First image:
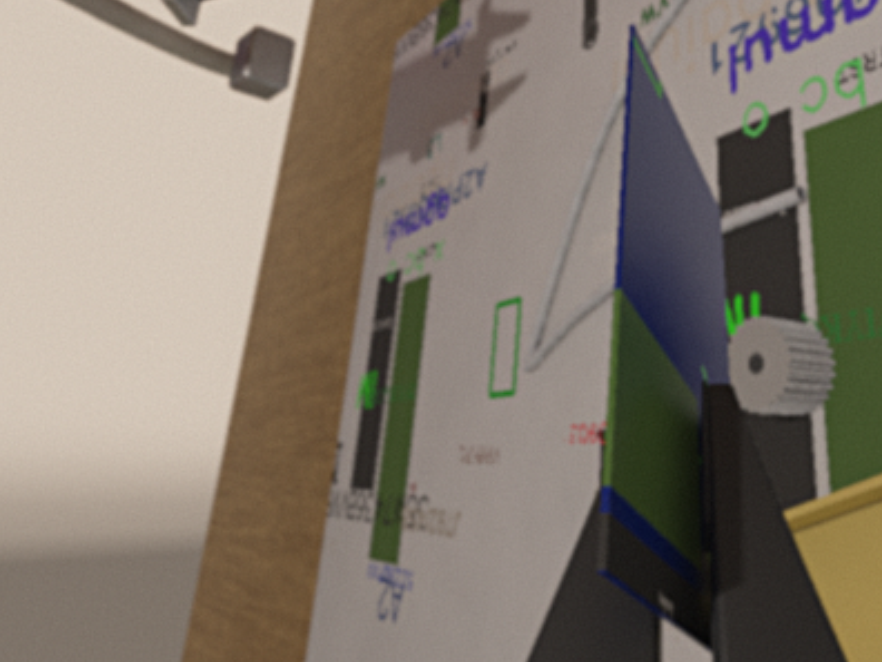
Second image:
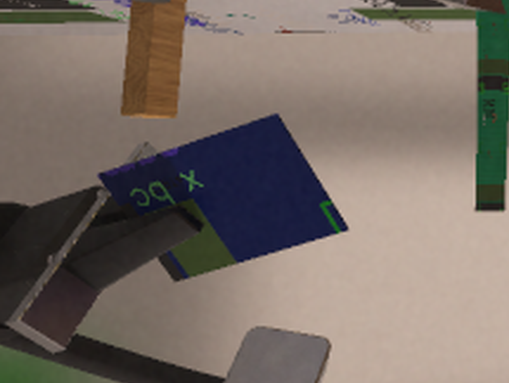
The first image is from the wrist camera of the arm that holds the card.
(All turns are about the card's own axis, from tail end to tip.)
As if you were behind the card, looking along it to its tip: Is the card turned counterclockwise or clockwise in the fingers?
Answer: Counterclockwise
